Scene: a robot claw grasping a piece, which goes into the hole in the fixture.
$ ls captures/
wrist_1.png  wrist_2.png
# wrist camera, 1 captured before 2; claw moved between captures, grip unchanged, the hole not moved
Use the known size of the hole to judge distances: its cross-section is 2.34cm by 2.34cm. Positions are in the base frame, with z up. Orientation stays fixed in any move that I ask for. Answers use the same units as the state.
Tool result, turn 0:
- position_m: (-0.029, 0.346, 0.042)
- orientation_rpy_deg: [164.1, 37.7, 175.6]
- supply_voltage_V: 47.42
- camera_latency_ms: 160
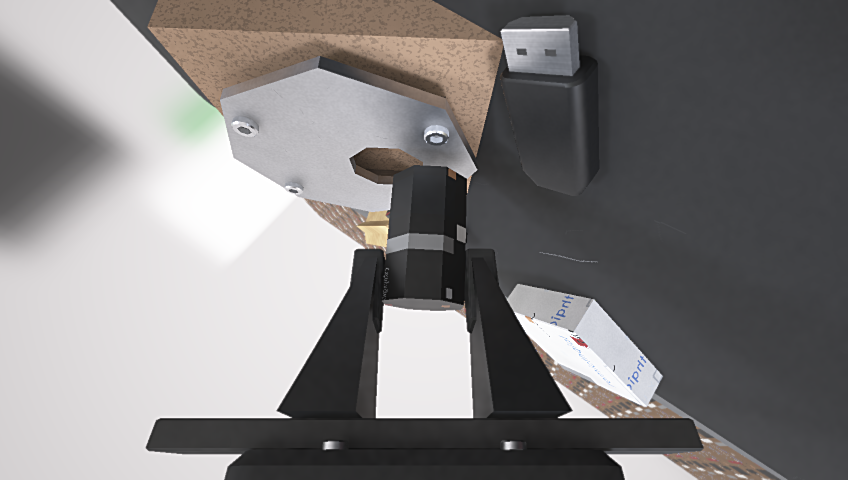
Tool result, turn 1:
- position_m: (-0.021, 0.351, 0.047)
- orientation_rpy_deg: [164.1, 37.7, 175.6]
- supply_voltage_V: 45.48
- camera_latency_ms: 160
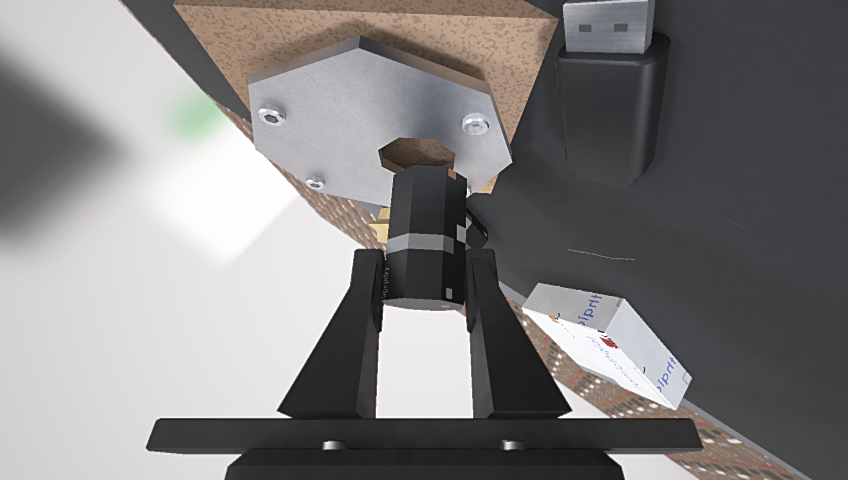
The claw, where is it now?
(-0.021, 0.351, 0.047)
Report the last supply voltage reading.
45.48 V
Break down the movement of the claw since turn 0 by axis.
(0.008, 0.005, 0.005)
